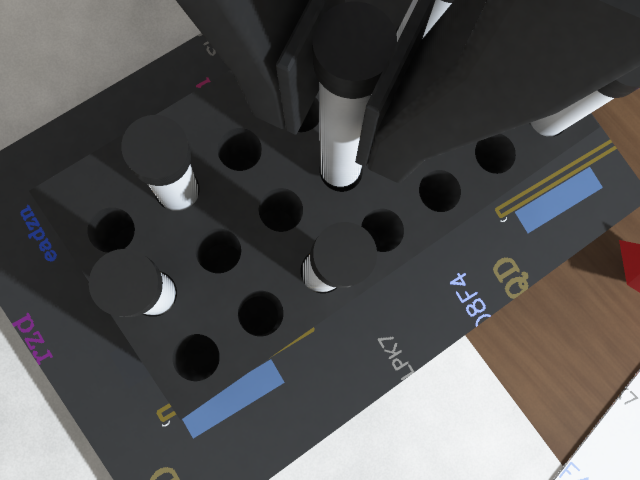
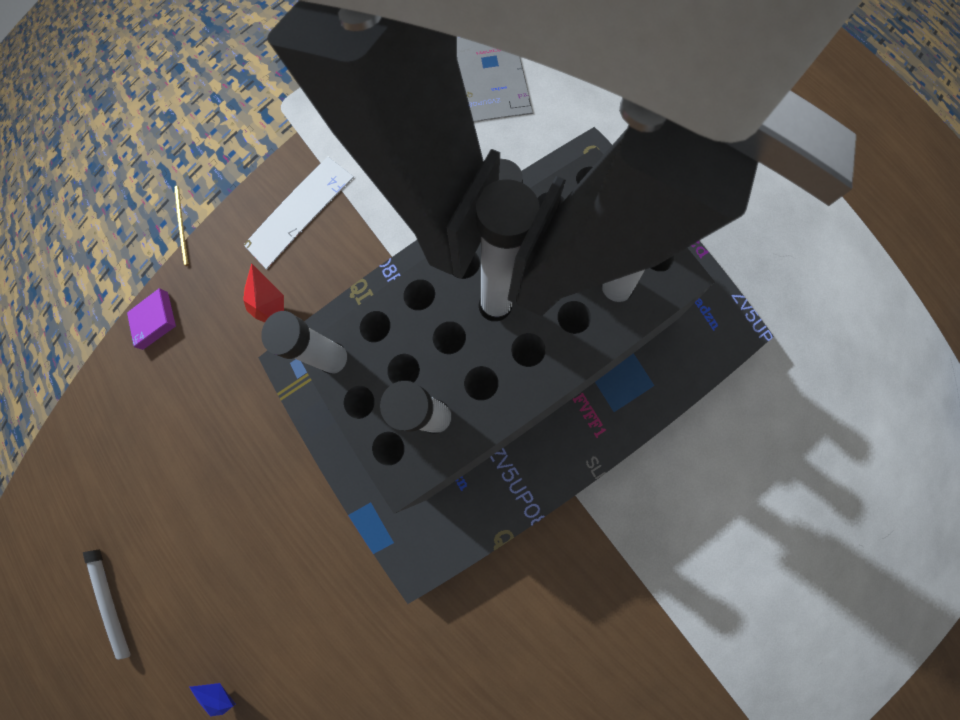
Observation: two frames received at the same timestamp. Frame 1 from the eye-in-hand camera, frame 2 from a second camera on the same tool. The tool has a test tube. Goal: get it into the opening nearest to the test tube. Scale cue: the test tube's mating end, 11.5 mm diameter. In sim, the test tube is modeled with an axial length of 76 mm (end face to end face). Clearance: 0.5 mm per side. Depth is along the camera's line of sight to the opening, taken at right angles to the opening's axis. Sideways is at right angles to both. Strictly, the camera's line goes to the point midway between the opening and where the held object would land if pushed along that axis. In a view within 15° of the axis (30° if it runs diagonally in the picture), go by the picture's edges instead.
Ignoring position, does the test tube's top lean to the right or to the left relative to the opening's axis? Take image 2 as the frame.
right
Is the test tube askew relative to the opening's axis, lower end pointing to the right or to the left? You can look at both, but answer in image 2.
left
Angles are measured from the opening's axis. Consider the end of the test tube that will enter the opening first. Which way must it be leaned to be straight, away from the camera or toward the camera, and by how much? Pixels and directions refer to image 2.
Toward the camera, 3°
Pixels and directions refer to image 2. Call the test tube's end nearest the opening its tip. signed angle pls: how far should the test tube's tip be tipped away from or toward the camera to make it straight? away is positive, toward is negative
-3°
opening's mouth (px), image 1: x=341, y=170
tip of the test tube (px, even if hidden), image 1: x=340, y=167
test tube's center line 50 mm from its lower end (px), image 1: x=348, y=100
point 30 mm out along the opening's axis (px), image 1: x=359, y=140
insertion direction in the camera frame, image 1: [-0.11, 0.13, 0.98]
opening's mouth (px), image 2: x=495, y=305
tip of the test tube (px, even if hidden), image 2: x=496, y=301
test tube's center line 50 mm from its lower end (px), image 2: x=502, y=250
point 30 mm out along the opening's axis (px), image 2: x=487, y=277
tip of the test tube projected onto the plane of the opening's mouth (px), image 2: x=497, y=304
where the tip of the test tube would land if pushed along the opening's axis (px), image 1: x=338, y=170
